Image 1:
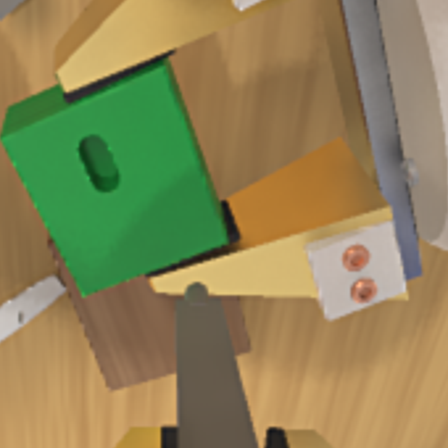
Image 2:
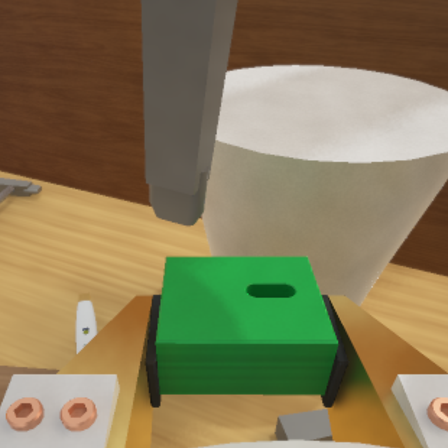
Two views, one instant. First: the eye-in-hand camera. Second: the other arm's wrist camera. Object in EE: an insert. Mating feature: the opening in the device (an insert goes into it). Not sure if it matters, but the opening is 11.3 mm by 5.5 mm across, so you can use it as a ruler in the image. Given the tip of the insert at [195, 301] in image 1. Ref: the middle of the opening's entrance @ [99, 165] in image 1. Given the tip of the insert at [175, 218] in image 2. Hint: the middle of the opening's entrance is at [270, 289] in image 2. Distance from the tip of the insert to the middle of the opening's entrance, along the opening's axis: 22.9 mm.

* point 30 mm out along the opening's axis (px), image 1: [96, 246]
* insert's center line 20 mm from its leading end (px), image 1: [202, 359]
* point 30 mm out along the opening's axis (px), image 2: [287, 157]
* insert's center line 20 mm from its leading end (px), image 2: [184, 95]
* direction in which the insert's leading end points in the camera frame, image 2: [-0.10, 0.75, 0.65]
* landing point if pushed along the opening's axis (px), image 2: [179, 318]
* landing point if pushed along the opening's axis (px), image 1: [187, 238]
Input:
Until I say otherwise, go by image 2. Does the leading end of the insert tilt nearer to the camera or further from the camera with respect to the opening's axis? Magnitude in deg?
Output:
1° further
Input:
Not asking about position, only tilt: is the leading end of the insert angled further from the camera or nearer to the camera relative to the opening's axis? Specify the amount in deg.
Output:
1° further
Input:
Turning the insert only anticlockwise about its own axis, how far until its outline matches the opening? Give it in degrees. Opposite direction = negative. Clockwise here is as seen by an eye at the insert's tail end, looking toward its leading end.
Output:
20
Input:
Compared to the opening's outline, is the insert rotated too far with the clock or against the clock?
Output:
with
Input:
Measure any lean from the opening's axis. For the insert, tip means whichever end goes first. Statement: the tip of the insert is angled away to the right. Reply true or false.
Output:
false
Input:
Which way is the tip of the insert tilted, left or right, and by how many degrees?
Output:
Left, 6 degrees
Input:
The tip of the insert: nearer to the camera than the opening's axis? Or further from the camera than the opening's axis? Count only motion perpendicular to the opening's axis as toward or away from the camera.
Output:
nearer
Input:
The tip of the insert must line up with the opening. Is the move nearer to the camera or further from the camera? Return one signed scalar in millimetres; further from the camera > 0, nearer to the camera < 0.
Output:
11.7
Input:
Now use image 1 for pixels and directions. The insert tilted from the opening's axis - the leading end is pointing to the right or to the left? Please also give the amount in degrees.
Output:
1° right
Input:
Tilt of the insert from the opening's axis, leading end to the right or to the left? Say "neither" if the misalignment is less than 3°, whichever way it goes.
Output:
neither
